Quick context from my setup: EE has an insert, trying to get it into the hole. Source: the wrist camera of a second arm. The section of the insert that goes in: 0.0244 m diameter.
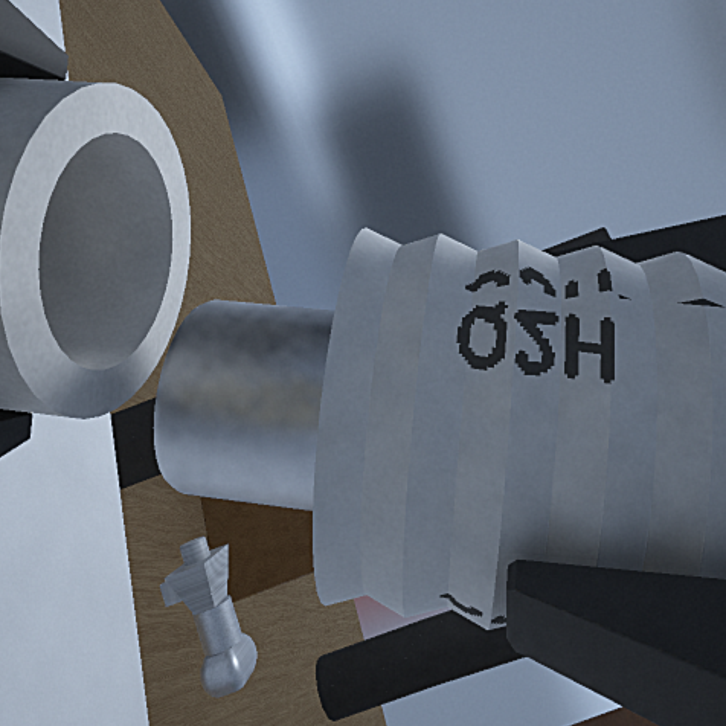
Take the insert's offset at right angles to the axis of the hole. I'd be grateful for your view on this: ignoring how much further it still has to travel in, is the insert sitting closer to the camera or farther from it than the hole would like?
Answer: farther
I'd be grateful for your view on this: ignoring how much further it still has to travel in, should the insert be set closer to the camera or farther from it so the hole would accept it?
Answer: closer
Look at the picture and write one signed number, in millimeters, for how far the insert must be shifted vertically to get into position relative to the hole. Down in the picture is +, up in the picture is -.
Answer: -16.2 mm
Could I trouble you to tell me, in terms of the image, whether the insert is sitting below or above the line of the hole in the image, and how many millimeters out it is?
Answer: Below, 16.2 mm
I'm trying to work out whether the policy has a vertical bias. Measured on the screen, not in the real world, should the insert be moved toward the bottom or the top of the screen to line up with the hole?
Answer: Top
